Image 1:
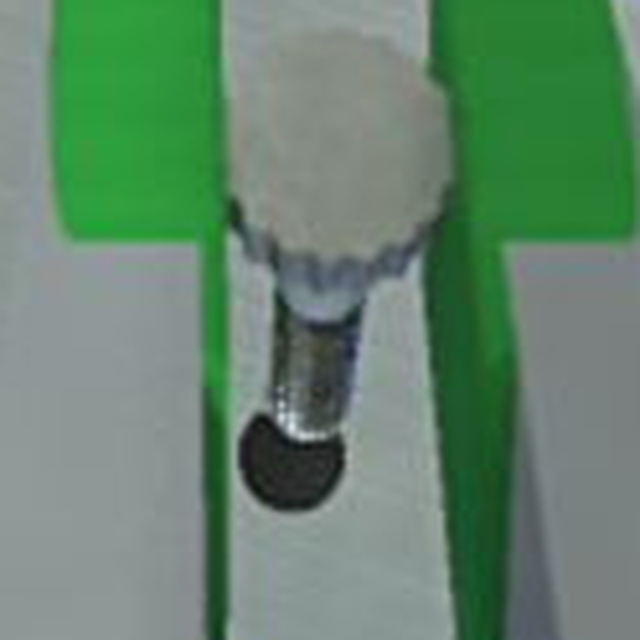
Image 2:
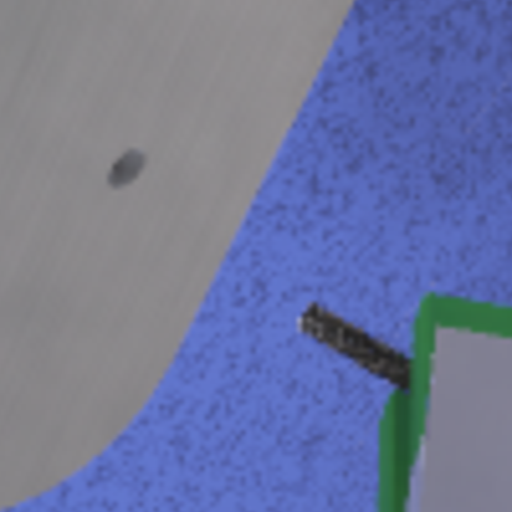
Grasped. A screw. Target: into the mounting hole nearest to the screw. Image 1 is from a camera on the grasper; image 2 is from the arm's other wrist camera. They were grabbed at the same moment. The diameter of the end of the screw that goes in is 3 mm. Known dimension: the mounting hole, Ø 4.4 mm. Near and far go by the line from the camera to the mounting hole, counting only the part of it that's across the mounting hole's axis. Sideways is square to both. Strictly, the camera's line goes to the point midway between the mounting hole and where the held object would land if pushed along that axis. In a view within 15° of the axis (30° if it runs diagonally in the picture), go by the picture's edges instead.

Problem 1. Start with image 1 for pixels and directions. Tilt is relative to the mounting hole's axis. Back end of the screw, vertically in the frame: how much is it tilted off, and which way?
14°, up
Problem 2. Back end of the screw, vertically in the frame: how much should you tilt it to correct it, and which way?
14°, down
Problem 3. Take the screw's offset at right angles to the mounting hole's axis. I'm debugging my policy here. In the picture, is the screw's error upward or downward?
Upward
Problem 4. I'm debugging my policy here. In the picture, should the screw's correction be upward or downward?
Downward
